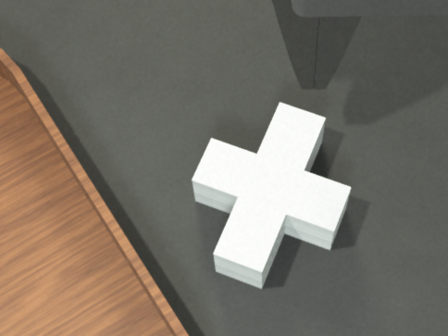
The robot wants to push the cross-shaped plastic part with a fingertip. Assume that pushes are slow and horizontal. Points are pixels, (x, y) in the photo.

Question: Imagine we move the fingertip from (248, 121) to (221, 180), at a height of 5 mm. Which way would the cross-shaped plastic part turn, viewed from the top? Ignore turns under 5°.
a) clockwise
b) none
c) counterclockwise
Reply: c
